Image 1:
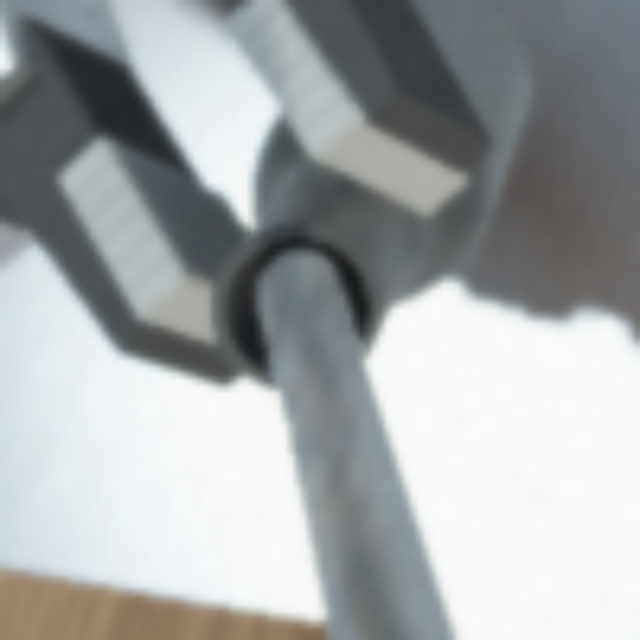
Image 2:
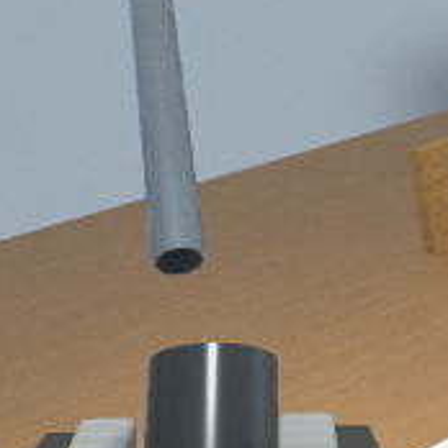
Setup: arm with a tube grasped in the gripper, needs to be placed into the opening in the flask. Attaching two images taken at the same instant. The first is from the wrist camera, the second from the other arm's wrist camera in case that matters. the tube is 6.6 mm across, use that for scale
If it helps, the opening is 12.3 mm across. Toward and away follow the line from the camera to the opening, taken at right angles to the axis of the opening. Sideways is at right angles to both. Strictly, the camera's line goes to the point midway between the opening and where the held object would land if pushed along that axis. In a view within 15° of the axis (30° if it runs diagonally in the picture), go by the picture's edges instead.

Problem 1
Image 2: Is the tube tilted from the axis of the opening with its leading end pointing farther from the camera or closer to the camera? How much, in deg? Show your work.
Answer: Leading end at [179, 261]
30 mm back along its center line: [159, 79]
If it were straight, that would be at [188, 55]
The difference has a component of 20.3 px farther from the camera
At about 3.8 px/mm, that's 20.3 / 3.8 = 5.3 mm
Its rear end leans asin(5.3 / 30) = 10° that way, so its leading end points closer to the camera
=> Closer, 10°

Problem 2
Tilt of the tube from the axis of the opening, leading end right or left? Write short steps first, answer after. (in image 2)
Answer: Leading end at [179, 261]
30 mm back along its center line: [159, 79]
If it were straight, that would be at [188, 55]
The difference has a component of 28.8 px left
At about 7.2 px/mm, that's 28.8 / 7.2 = 4.0 mm
Its rear end leans asin(4.0 / 30) = 8° that way, so its leading end points right
=> Right

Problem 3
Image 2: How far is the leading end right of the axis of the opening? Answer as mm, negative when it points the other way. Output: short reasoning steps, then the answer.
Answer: Leading end at [179, 261], opening at [213, 362]
Gap along the axis ≈ 11.7 mm
Pushed straight in, it lands at [174, 358]
Its miss has a component of 39.1 px left
Scale that way ≈ 8.7 px/mm
Offset = 39.1 / 8.7 = 4.5 mm
=> -4.5

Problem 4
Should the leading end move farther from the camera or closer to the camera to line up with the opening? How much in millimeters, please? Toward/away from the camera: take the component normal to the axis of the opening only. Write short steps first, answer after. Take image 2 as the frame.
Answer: Image 2: leading end at [179, 261], opening at [213, 362]
Image 1: leading end at [299, 292], opening at [298, 309]
Let g be the gap along the axis, d the offset away from image 2's camera, and s the offset to the right in image 2
s ≈ -4.5 mm
In image 2 it looks 11.7 mm out along the axis: 0.96 g - 0.28 d - 0.01 s = 11.7
In image 1 it looks -0.7 mm across the axis (right is positive): 0.98 d - 0.2 s = -0.7
Solving: g = 11.7 mm, d = -1.6 mm
=> Farther, 1.6 mm
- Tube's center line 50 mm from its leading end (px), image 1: [357, 507]
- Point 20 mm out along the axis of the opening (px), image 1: [258, 376]
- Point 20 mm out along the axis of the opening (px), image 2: [217, 204]
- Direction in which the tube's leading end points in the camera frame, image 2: [0.18, 0.71, -0.69]
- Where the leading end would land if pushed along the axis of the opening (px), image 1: [320, 257]

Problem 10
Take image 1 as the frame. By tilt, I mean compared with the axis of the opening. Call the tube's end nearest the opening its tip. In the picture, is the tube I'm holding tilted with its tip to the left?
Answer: Yes
